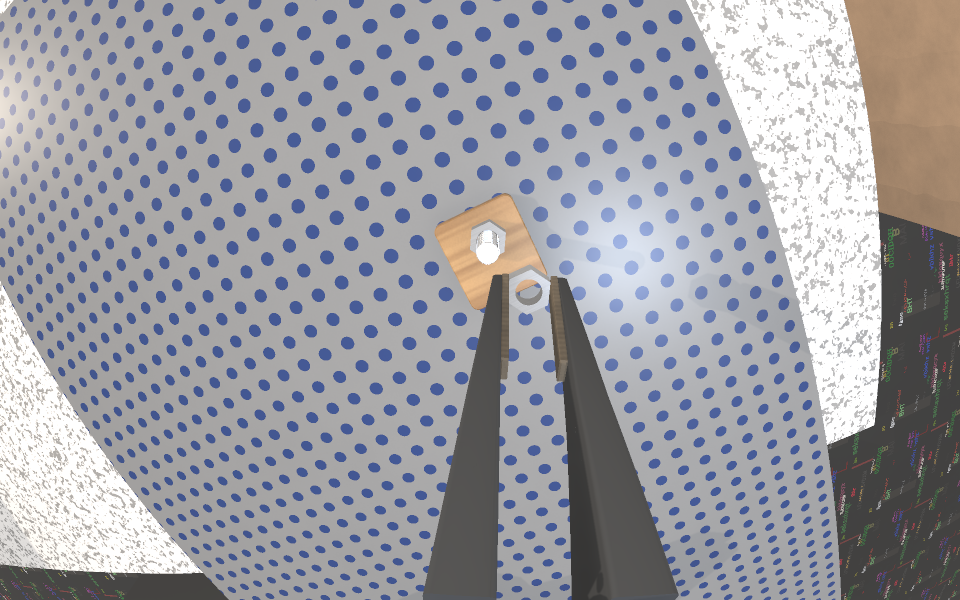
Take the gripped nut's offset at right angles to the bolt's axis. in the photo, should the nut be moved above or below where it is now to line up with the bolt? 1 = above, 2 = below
1

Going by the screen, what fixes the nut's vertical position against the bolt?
Bring it higher

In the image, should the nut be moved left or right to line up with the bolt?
Left
